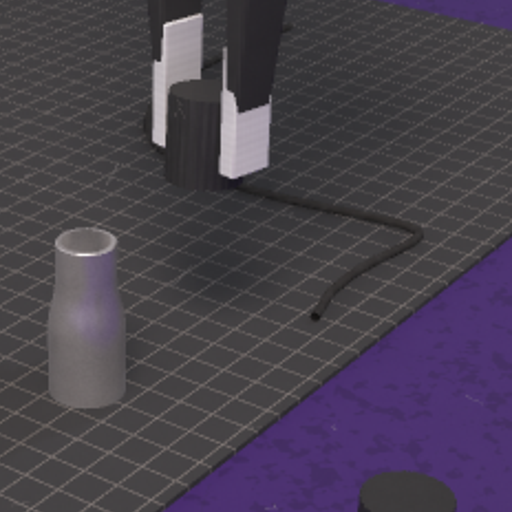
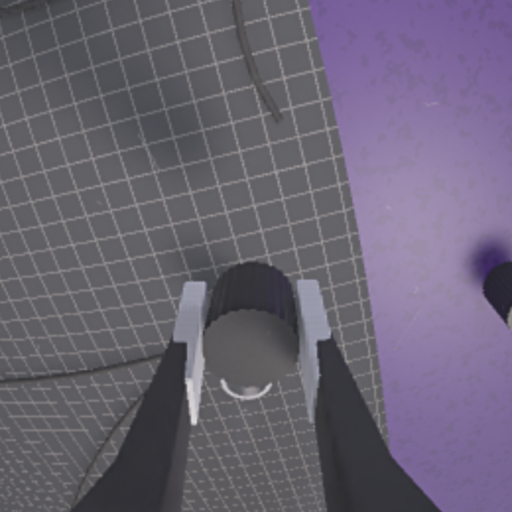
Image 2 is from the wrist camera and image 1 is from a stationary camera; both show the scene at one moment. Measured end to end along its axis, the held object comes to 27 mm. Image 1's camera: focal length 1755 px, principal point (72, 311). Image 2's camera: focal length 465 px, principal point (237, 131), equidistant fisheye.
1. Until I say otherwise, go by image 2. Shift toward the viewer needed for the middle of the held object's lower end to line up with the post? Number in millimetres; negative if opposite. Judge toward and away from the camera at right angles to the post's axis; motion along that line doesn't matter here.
-42.7

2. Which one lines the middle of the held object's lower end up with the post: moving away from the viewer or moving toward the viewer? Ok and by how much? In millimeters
Away, 42.7 mm

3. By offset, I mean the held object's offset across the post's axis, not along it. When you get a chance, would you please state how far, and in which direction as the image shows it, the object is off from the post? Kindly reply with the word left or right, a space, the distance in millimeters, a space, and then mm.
right 2.4 mm

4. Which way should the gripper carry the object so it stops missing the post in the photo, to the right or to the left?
It should carry it to the left.

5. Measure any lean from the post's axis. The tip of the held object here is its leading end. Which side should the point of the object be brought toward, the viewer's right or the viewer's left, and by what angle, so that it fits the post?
The viewer's left, 2°

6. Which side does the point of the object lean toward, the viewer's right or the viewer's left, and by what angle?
The viewer's right, 2°
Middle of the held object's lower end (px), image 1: (203, 178)
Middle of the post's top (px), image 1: (86, 240)
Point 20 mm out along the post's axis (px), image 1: (86, 177)
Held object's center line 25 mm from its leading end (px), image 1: (208, 97)
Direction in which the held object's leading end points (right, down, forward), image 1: [-0.03, 0.91, 0.40]
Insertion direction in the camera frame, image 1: [0.01, 0.88, 0.48]
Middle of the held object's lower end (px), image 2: (253, 297)
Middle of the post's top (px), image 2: (246, 382)
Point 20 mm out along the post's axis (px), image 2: (246, 423)
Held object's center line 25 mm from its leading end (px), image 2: (250, 345)
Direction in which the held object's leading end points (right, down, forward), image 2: [0.06, -0.14, 0.99]
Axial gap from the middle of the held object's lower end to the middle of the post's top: 8.5 mm
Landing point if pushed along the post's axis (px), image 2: (253, 282)
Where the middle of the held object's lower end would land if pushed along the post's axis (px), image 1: (202, 203)

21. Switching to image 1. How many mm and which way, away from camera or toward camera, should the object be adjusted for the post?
25.8 mm toward the camera.

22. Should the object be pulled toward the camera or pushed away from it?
pulled
